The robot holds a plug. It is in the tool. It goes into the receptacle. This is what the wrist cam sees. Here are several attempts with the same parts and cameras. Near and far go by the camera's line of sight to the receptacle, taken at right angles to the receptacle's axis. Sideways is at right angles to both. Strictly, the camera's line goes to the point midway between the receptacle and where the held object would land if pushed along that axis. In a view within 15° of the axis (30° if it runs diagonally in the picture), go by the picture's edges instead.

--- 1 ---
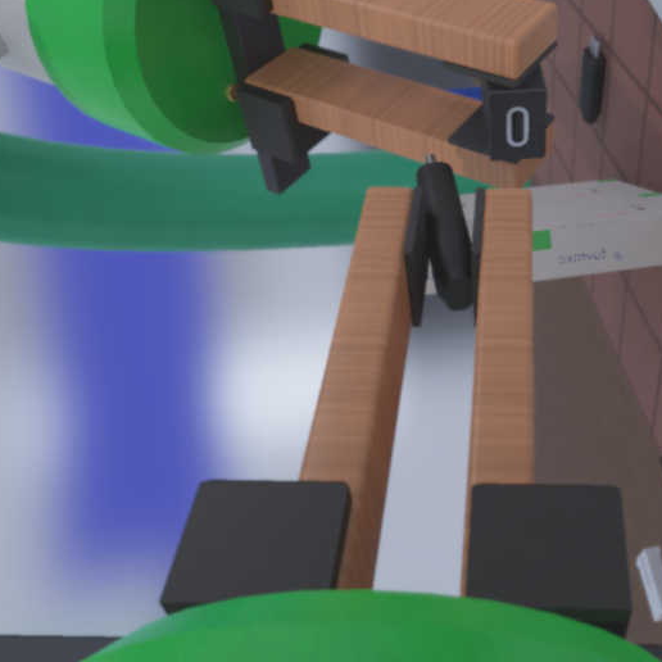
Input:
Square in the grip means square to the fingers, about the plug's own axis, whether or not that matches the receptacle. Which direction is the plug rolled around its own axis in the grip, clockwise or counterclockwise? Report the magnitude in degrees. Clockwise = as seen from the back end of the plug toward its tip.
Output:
0.0°

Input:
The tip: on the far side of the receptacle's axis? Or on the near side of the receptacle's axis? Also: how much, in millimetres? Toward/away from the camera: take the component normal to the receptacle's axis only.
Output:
Far side, 7.9 mm

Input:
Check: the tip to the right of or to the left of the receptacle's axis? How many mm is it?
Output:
Left, 20.2 mm

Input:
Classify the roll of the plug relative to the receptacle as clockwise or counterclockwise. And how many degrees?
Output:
Clockwise, 0.6°
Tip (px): (431, 167)
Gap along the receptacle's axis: 1.2 mm

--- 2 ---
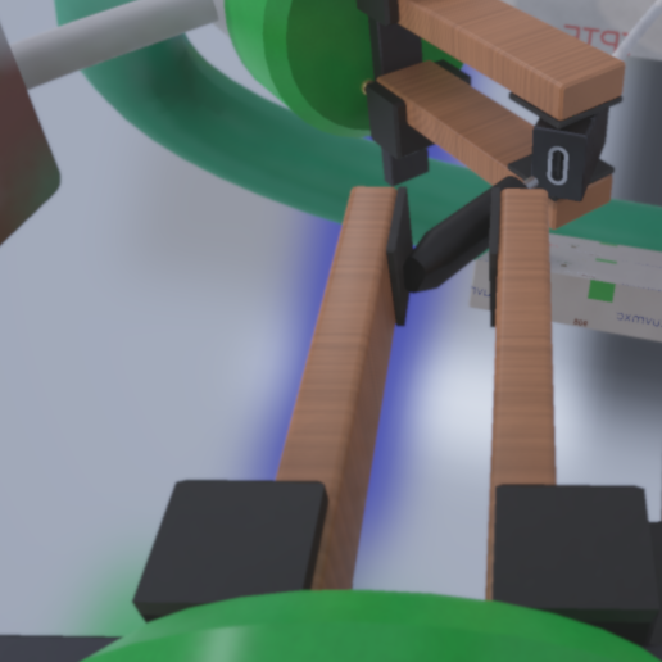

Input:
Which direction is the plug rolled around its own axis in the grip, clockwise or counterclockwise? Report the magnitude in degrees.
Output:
Clockwise, 27.9°

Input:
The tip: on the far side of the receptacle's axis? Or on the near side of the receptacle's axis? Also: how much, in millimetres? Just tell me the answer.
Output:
Far side, 1.7 mm

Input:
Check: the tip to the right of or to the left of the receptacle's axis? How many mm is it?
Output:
Left, 3.6 mm

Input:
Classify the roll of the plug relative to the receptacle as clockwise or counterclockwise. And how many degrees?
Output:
Clockwise, 25.1°
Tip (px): (528, 189)
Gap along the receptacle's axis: 10.7 mm

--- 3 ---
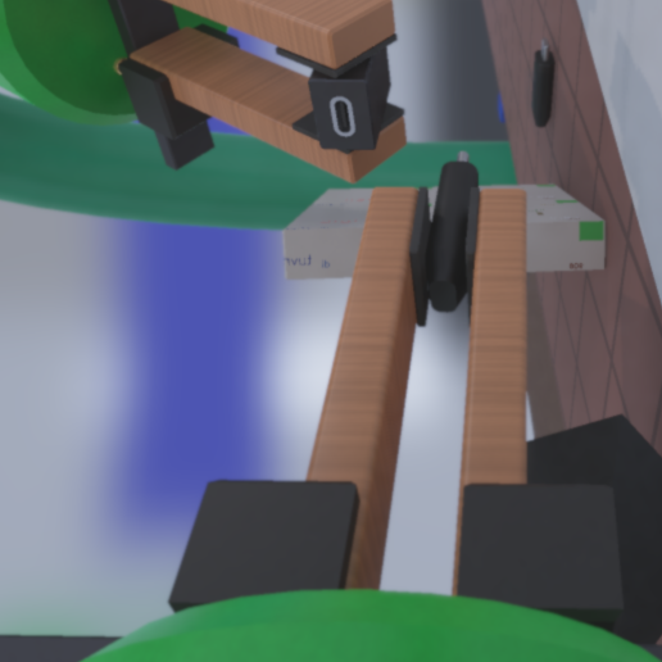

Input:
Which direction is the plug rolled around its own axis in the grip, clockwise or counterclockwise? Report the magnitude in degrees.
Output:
0.0°

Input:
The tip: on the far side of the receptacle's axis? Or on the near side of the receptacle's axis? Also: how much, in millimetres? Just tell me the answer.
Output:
Far side, 2.7 mm

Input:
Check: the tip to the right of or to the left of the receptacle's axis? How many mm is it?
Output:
Right, 28.5 mm

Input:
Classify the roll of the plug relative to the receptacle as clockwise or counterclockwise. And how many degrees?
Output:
0.0°
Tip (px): (463, 165)
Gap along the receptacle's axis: 4.7 mm

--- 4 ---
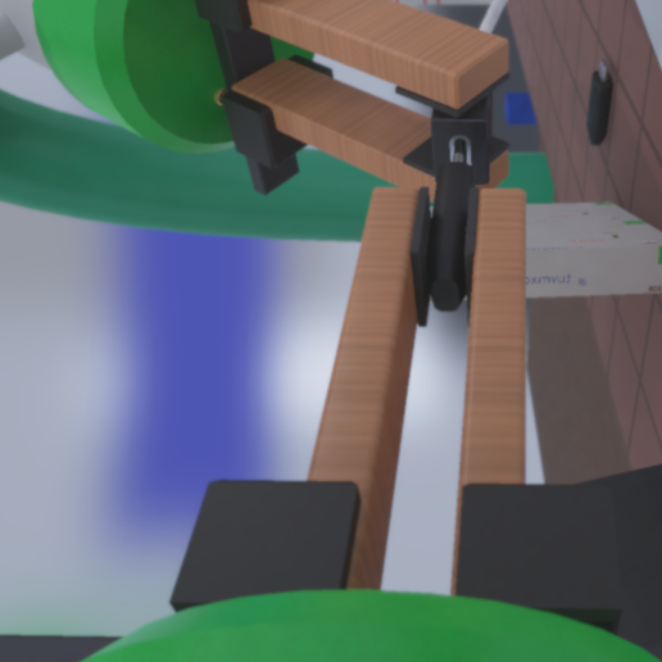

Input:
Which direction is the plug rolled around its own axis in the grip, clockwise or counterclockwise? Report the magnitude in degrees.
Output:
0.0°

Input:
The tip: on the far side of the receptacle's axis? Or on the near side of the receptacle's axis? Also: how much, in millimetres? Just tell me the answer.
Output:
0.0 mm

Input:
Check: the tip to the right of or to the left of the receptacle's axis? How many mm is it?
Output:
0.0 mm

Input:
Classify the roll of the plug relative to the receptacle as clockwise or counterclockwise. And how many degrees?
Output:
0.0°
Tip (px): (459, 166)
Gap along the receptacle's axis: 5.0 mm

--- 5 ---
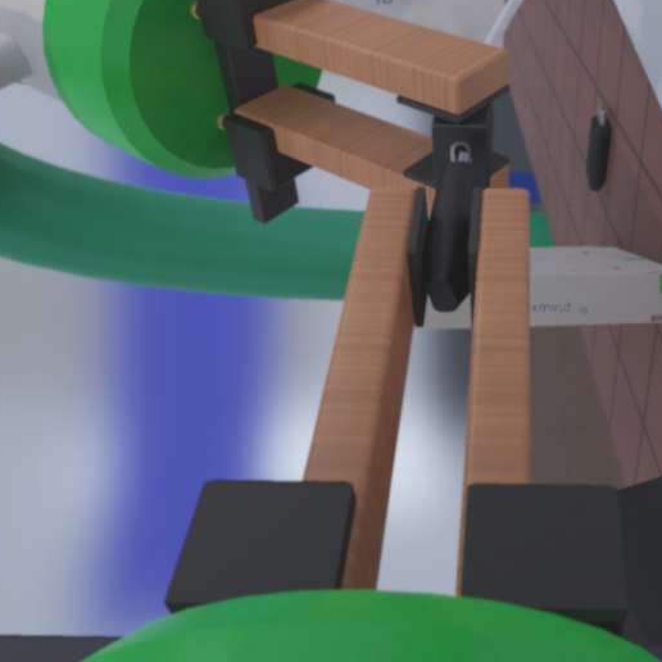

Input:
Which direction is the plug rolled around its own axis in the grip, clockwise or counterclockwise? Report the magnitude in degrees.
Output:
Counterclockwise, 10.2°

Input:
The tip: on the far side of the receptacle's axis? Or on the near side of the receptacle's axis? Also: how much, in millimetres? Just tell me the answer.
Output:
Near side, 1.6 mm

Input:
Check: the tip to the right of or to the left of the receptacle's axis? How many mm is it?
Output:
Right, 1.4 mm

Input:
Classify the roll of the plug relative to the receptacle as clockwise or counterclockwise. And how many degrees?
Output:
Counterclockwise, 9.9°
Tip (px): (466, 165)
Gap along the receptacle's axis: 4.2 mm

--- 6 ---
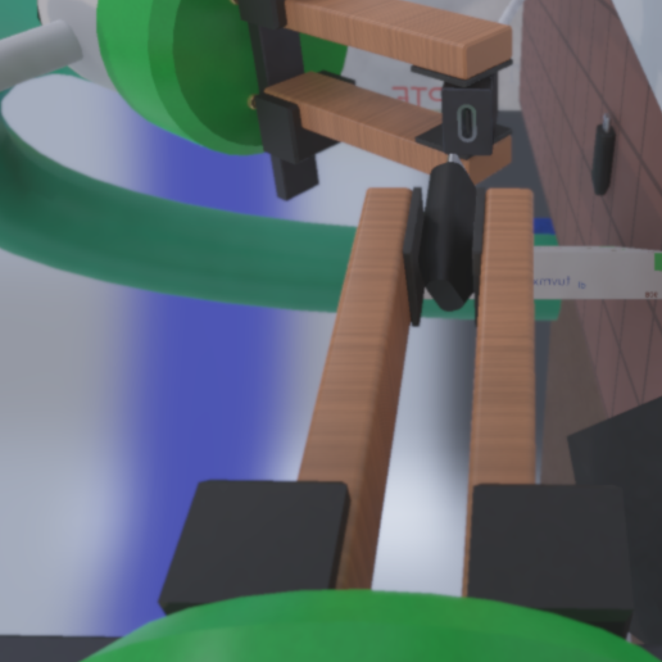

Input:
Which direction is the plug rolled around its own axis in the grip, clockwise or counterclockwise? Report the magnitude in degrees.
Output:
Counterclockwise, 24.3°

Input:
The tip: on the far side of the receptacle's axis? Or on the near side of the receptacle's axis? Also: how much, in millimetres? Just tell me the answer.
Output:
Near side, 1.5 mm

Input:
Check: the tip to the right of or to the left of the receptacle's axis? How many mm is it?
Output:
Right, 0.2 mm

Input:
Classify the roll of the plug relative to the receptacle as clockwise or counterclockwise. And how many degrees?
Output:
Counterclockwise, 24.3°
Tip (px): (458, 166)
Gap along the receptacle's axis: 26.6 mm

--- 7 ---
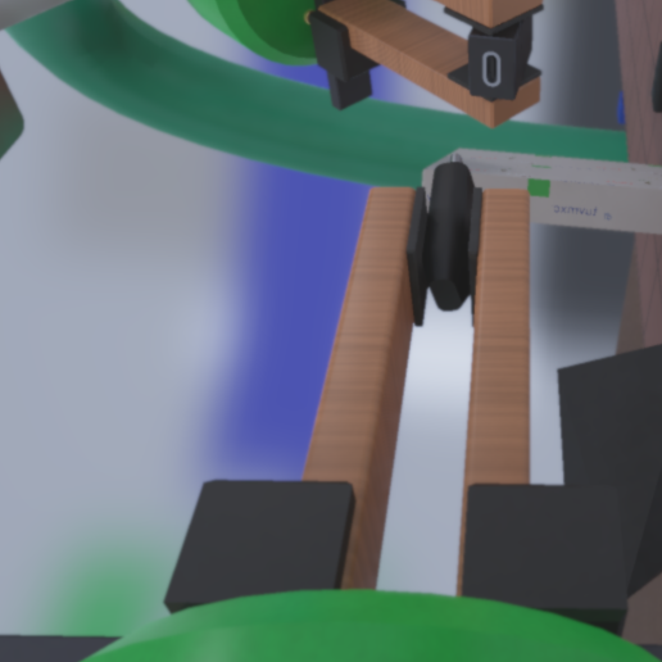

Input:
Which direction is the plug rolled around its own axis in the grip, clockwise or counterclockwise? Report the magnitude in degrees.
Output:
Counterclockwise, 12.9°

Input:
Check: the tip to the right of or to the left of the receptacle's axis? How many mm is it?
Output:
Right, 1.6 mm

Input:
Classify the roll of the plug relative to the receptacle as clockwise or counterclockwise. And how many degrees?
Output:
Counterclockwise, 12.9°
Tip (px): (459, 166)
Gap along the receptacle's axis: 43.0 mm

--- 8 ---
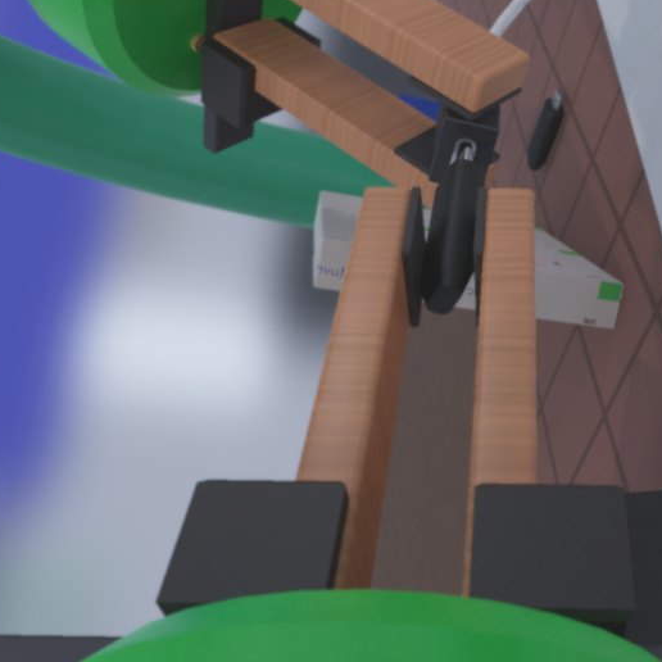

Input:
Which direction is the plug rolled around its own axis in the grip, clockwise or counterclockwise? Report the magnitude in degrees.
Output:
Clockwise, 26.4°

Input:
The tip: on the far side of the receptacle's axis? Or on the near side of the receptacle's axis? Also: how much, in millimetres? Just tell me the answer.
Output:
Near side, 1.7 mm

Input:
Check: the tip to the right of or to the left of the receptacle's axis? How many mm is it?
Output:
Right, 0.1 mm

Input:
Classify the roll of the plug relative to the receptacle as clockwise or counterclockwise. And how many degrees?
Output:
Clockwise, 11.7°
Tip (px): (463, 159)
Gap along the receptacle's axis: 3.4 mm
